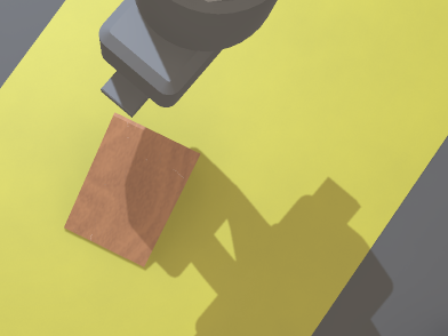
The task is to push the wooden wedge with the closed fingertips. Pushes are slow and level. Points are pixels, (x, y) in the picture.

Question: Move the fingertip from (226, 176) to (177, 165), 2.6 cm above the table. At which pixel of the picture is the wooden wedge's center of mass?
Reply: (137, 177)

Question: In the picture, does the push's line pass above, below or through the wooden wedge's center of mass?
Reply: Above it

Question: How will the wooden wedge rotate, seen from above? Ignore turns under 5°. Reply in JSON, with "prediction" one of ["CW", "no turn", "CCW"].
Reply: {"prediction": "CCW"}
